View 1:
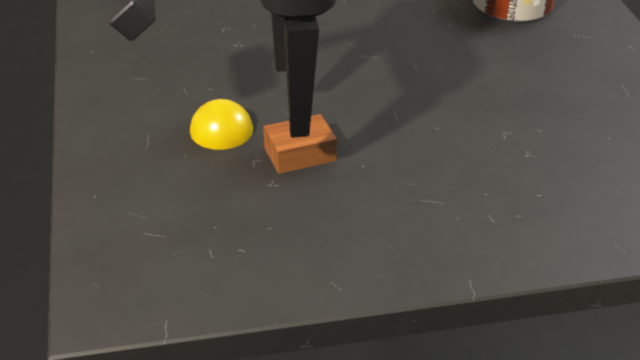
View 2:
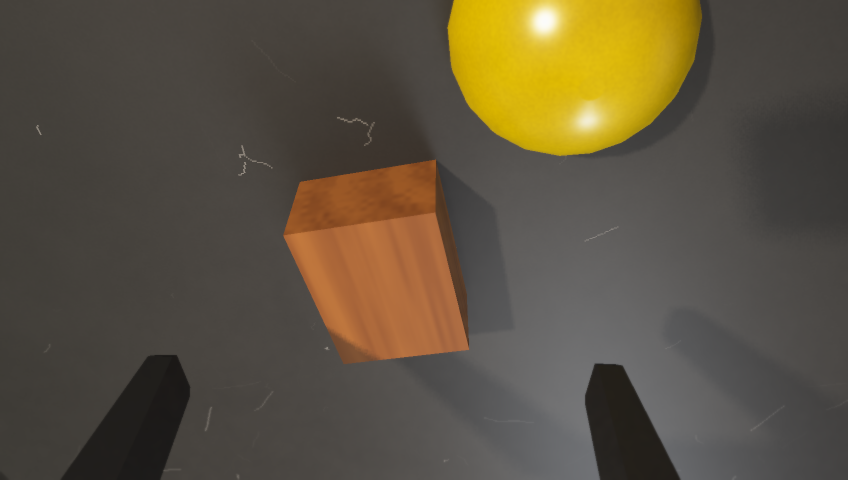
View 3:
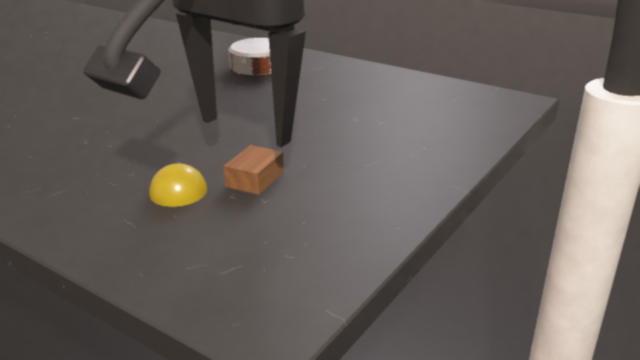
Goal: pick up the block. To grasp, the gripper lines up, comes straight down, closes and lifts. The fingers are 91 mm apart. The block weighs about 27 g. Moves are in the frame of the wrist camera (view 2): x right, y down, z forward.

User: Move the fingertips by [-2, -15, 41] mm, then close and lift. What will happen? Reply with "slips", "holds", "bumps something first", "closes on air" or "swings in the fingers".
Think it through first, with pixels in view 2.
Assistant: Open fingertips: [232, 288] and [543, 293]
Their height above the table: 12 mm
Way in: clear.
The fingers overlap it by 11 mm from their tips.
Width at the pads: 41 mm
Once gripped, the pads press on it about 10° from head-on.
Weight: about 27 g
Center of mass: [386, 268], 9 mm horizontally from the middle of where it's gripped
The pads can hold that.
Answer: holds

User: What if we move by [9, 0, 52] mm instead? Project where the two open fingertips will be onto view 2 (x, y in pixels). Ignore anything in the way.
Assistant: [279, 335] and [573, 340]

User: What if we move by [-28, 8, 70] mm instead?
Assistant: [185, 349] and [451, 355]

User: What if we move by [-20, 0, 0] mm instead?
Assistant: [96, 371] and [501, 379]

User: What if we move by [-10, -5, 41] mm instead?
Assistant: [206, 322] and [516, 328]

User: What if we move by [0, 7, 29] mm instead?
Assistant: [226, 375] and [560, 381]

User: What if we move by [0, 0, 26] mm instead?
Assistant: [222, 350] and [562, 357]
